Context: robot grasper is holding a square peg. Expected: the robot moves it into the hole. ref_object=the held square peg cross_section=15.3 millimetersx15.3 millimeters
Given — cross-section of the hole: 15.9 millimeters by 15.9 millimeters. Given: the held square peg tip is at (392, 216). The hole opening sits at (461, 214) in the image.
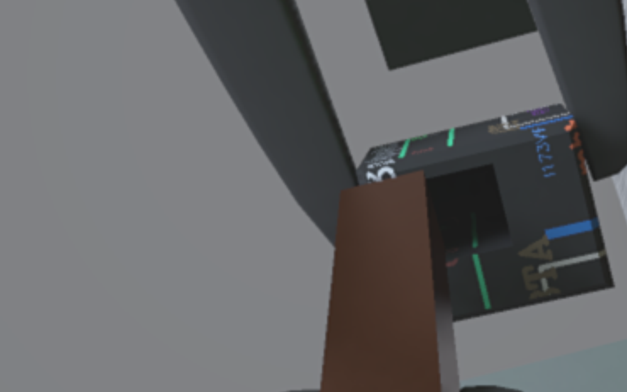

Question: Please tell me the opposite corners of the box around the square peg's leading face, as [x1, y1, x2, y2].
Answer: [347, 174, 437, 257]
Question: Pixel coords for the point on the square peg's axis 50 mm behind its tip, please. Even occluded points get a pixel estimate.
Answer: (394, 363)
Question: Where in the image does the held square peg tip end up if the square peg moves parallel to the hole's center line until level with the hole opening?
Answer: (395, 209)
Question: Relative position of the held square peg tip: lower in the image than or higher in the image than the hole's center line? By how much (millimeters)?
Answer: higher, 1 mm
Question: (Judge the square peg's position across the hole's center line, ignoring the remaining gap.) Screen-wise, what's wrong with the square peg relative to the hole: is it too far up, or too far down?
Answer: It's too far up on the screen.
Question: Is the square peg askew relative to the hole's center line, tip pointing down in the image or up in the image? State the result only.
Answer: up
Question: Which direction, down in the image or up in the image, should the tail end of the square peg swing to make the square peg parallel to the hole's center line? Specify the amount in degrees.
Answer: up, 13 degrees
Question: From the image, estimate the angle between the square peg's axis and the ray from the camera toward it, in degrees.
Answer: 24 degrees
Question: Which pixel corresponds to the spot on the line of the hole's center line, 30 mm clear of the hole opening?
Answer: (460, 250)
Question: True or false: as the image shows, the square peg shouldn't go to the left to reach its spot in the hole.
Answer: True
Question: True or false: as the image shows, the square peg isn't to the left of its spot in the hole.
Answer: False
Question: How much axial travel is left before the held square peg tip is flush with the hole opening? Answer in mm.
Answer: Unclear from nearly end-on: about 0 to 15 mm. A look from the side would help.
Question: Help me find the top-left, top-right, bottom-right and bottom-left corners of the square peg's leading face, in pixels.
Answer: (347, 191), (419, 174), (437, 240), (366, 257)
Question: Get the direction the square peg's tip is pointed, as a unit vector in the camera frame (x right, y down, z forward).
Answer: [0.03, -0.29, 0.96]
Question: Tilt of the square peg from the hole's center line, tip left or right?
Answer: left
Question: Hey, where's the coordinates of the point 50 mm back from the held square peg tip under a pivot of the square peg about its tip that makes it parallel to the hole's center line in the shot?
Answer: (368, 288)
